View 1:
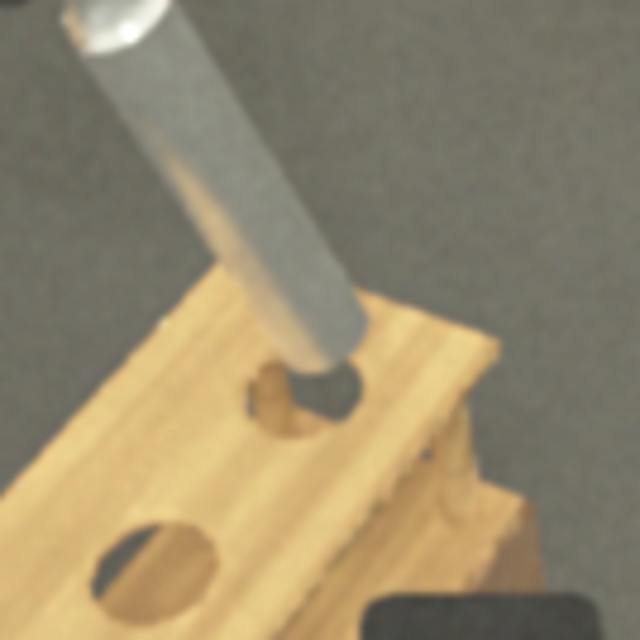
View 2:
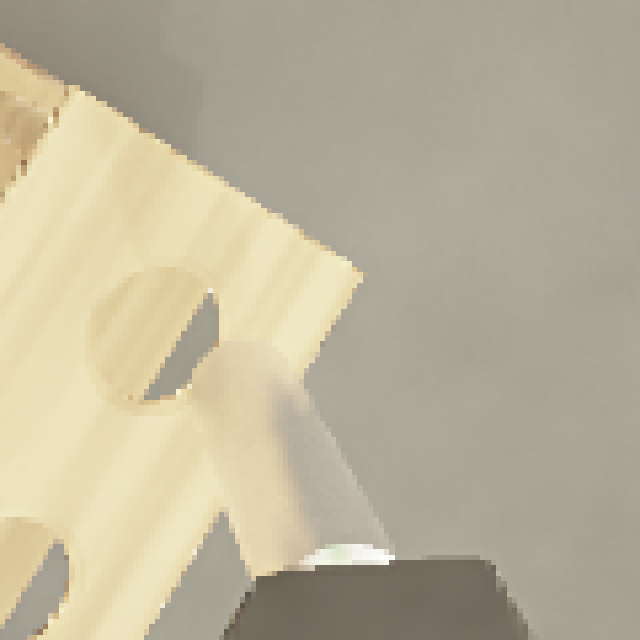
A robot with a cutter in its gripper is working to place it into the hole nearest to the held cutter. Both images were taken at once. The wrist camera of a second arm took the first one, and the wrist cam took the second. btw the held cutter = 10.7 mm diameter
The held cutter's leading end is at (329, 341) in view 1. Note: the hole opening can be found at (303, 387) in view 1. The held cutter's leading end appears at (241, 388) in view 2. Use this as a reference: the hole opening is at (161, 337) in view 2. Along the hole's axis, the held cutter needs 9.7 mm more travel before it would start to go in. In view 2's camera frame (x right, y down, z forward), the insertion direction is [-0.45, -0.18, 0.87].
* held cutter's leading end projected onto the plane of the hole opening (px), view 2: (201, 359)
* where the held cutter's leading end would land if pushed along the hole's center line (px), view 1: (342, 401)
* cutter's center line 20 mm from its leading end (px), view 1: (250, 218)
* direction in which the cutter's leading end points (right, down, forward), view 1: [0.40, 0.71, 0.58]
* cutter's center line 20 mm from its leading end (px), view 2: (276, 464)
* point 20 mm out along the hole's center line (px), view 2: (244, 398)
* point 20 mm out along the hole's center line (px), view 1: (275, 261)
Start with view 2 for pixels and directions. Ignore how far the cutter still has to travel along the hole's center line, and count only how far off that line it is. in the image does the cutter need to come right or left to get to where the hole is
left
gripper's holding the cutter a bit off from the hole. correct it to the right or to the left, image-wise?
to the left
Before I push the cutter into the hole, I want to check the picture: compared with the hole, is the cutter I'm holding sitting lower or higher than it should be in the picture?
lower
